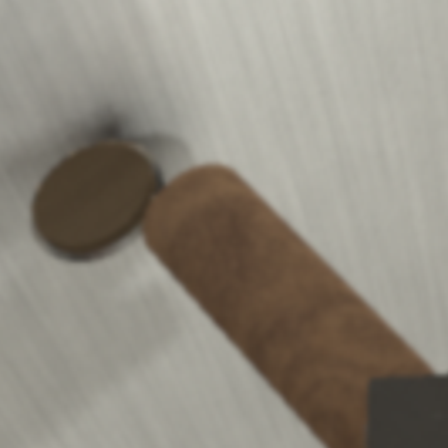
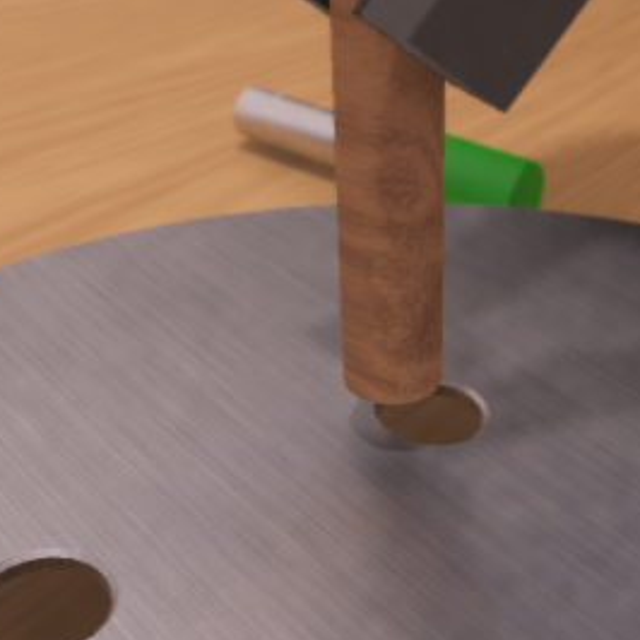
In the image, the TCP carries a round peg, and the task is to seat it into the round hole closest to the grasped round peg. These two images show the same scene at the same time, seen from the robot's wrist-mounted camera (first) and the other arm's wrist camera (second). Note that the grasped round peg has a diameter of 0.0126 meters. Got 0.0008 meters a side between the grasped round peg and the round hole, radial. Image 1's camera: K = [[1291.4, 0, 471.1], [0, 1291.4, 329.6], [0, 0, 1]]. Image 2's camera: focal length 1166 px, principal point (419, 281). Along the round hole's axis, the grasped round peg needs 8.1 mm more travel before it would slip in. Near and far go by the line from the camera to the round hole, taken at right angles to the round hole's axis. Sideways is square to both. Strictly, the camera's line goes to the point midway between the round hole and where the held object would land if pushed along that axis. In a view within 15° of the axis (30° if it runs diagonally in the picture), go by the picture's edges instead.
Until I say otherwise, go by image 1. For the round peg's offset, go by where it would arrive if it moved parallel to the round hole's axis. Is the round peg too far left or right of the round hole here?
right

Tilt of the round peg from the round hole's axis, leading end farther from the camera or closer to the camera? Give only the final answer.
closer

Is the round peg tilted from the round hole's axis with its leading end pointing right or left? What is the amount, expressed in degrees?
left, 1.2°
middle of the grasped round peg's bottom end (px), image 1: (194, 212)
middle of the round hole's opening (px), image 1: (99, 203)
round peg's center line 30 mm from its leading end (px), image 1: (362, 390)
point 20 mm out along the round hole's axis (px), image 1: (188, 309)
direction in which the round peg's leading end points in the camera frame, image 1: [-0.64, -0.61, 0.46]
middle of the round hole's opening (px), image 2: (431, 409)
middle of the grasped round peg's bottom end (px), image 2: (392, 376)
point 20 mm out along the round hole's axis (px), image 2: (445, 280)
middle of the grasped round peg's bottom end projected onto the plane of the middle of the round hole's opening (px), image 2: (388, 427)
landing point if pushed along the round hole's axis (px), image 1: (158, 173)

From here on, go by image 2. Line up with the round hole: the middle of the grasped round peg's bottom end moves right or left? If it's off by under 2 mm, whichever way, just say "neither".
right
